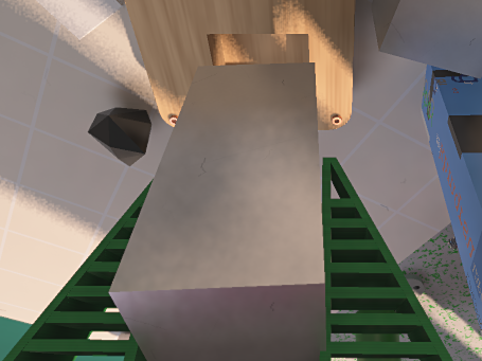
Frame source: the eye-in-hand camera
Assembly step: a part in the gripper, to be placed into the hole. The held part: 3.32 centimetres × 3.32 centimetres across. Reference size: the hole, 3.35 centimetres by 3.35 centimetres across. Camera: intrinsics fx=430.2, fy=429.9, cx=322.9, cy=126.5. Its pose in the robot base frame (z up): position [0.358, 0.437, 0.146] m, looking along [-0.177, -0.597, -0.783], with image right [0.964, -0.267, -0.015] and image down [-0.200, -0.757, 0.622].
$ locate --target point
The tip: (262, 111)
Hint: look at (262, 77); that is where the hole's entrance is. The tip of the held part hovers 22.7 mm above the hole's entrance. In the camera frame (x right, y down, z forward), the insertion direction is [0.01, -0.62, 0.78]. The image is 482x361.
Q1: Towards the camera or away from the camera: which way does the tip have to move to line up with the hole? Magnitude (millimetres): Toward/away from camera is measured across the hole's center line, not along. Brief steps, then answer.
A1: Tip at (262, 111), hole at (262, 77)
Gap along the axis ≈ 22.7 mm
Pushed straight in, it lands at (270, 73)
Its miss has a component of 6.2 px towards the camera
Scale that way ≈ 2.41 px/mm
Offset = 6.2 / 2.41 = 2.6 mm
Answer: Away, 2.6 mm
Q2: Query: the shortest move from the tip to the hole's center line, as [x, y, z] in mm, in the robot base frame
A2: [-3.4, -1.0, 0.0]
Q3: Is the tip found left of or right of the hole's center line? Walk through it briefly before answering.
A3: Tip at (262, 111), hole at (262, 77)
Gap along the axis ≈ 22.7 mm
Pushed straight in, it lands at (270, 73)
Its miss has a component of 7.0 px right
Scale that way ≈ 2.89 px/mm
Offset = 7.0 / 2.89 = 2.4 mm
Answer: Right
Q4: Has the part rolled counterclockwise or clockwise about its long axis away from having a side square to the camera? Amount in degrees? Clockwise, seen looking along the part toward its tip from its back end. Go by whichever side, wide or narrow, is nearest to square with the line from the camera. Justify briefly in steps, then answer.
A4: Across its tip, its midline runs from (208, 113) to (316, 109)
Square to the camera, that would run from (207, 104) to (315, 118)
So it's rolled about 12° counterclockwise
Answer: Counterclockwise, 12 degrees
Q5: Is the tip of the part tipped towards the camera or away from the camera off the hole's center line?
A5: Away
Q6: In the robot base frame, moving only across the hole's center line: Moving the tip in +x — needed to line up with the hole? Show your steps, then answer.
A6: Move right ≈ -2.4 mm, along [0.86, -0.51, 0.00]
Move away from the camera ≈ 2.6 mm, along [-0.51, -0.86, 0.00]
x: -2.4 × 0.86 + 2.6 × -0.51 = -3.4 mm
Answer: No
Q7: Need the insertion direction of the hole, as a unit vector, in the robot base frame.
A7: [0.00, 0.00, -1.00]
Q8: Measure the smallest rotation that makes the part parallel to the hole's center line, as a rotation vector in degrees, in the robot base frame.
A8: [0, -3, 0]
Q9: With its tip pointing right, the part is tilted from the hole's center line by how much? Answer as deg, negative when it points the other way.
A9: -3
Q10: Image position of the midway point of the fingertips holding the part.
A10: (256, 166)
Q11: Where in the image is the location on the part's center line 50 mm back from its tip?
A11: (245, 245)
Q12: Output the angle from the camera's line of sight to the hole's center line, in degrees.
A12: 33 degrees
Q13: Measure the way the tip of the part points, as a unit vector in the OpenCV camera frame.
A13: [-0.04, -0.60, 0.80]
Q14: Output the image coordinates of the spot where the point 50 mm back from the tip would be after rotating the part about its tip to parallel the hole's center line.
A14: (233, 248)
